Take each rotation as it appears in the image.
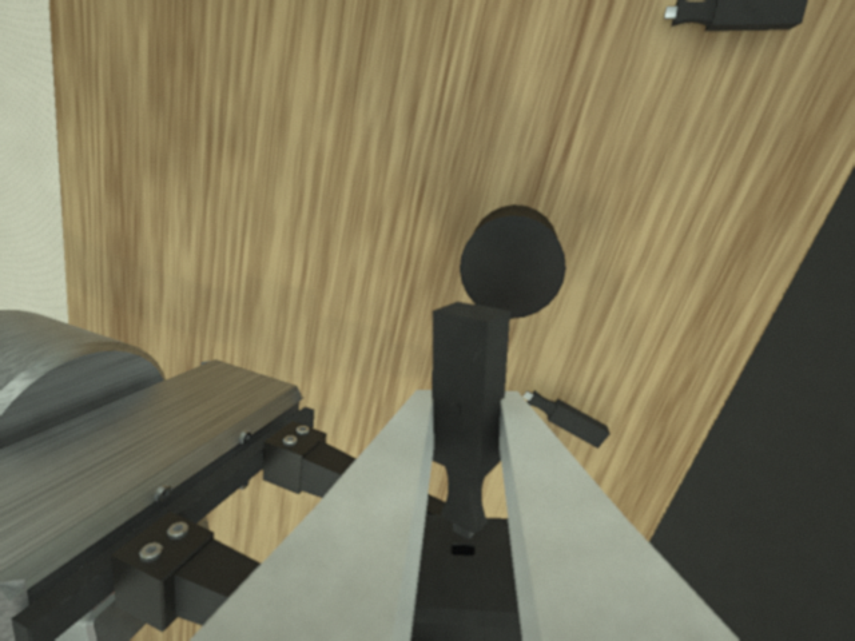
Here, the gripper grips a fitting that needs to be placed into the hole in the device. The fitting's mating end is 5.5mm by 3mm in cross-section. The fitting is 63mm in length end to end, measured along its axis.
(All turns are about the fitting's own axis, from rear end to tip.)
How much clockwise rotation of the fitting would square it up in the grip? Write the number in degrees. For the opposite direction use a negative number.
-32

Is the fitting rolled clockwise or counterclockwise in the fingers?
clockwise
